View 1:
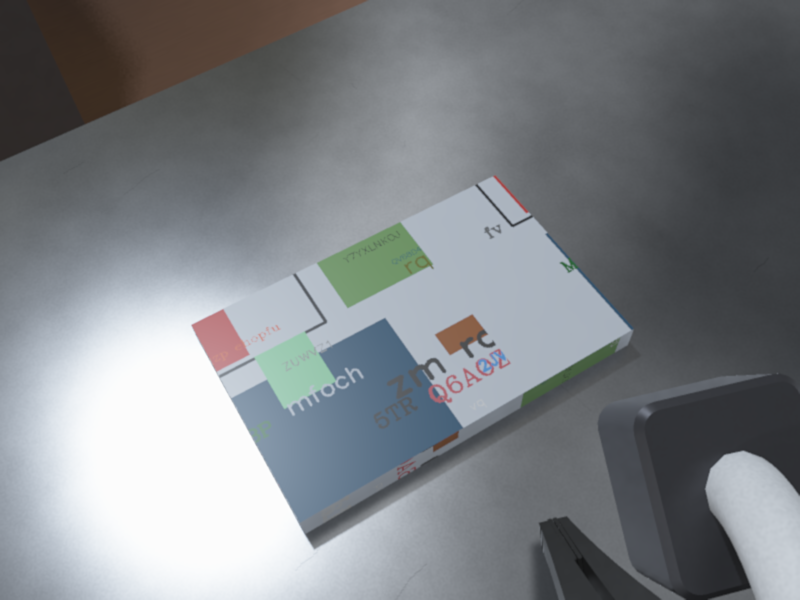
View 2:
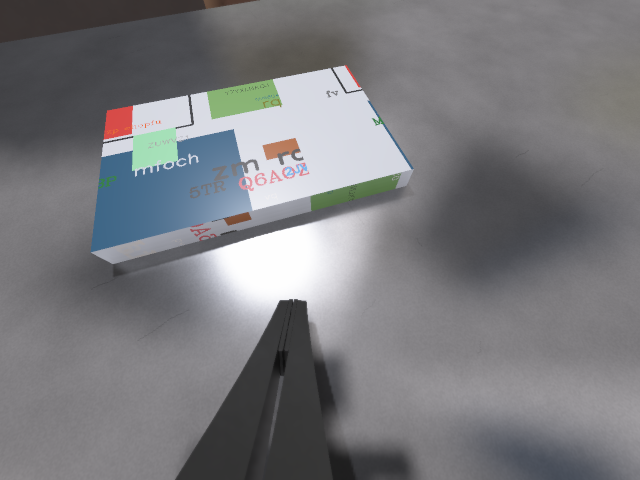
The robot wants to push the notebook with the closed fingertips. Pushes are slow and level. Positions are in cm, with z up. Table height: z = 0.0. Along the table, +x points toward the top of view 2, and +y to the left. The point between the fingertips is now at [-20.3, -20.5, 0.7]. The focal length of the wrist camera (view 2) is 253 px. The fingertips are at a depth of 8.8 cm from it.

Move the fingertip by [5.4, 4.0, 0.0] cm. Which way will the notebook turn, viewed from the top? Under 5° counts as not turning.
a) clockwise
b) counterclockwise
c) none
a
